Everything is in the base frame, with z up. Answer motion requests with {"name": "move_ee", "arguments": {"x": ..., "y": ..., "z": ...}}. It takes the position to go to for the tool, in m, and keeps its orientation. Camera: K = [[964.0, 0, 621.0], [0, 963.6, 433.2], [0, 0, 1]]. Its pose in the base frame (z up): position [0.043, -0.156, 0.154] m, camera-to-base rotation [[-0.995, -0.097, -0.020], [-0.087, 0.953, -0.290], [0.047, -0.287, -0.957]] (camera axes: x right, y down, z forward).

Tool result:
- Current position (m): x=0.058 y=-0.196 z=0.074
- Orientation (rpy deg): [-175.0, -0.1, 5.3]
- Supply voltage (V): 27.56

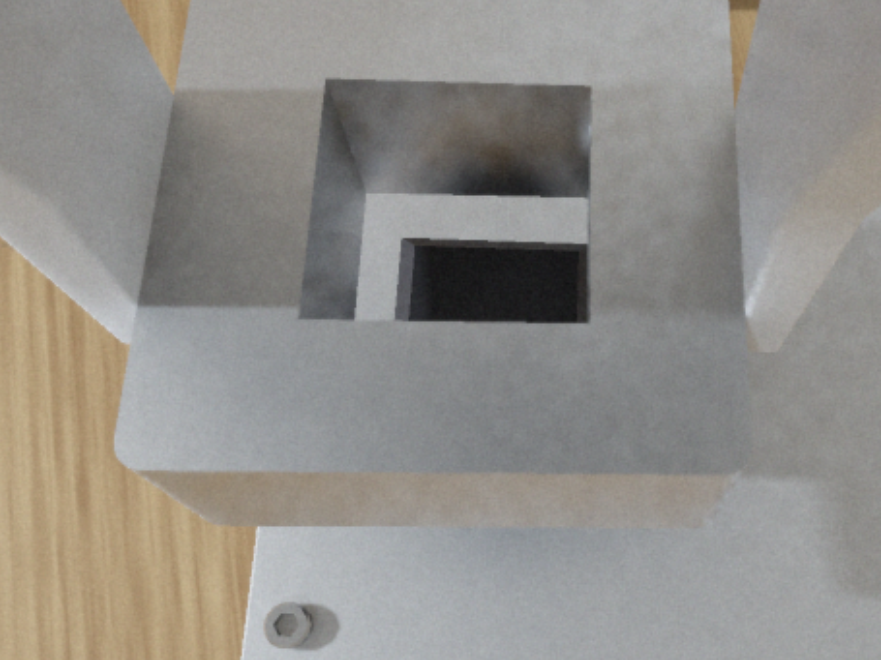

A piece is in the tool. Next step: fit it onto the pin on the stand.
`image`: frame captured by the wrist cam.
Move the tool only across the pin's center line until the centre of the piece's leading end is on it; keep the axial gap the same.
{"name": "move_ee", "arguments": {"x": 0.057, "y": -0.196, "z": 0.074}}
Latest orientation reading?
[-175.0, -0.1, 5.3]
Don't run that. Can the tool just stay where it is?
{"name": "move_ee", "arguments": {"x": 0.058, "y": -0.196, "z": 0.074}}
